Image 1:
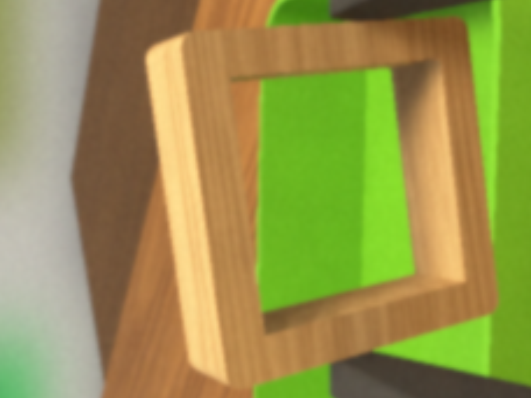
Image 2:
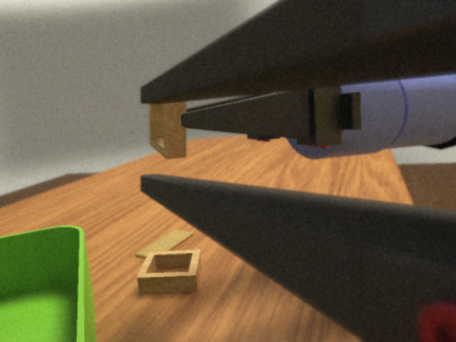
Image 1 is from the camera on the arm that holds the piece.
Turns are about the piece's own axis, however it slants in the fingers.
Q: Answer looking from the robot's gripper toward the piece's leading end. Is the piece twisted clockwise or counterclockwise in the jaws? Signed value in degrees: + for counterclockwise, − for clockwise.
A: 8
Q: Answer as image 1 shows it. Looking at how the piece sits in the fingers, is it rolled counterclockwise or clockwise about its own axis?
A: Counterclockwise
